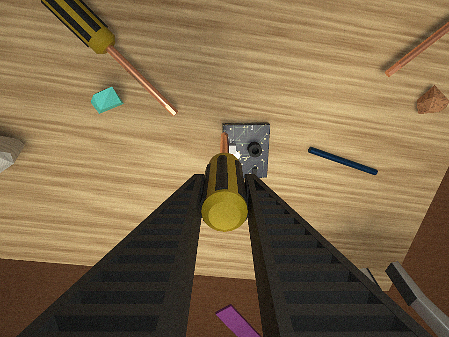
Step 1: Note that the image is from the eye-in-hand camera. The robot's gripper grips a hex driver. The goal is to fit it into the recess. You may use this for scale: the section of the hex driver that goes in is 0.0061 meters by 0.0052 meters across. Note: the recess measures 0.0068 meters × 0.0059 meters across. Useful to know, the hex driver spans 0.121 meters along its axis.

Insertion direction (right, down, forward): [-0.04, -0.37, 0.93]
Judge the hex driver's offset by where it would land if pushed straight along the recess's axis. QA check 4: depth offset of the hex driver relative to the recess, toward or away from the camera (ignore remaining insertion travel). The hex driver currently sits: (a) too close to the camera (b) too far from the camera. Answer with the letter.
a
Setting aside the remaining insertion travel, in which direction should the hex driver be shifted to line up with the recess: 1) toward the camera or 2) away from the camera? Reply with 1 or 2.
2
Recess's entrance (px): [255, 151]
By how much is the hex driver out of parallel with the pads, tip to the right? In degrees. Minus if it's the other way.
0
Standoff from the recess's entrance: 2.4 mm
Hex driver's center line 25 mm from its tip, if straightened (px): [226, 144]
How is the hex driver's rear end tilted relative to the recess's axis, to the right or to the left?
Left
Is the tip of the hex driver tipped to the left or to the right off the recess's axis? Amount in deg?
2° right
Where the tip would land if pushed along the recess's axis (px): [224, 134]
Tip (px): [224, 135]
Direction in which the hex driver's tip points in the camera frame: [0.00, -0.38, 0.93]
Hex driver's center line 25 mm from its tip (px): [224, 144]
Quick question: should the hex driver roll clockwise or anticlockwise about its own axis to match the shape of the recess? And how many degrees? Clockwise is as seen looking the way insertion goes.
Hard to tell from this view: probably between 17° clockwise and 18° anticlockwise. I'd look again from closer, or from another side.
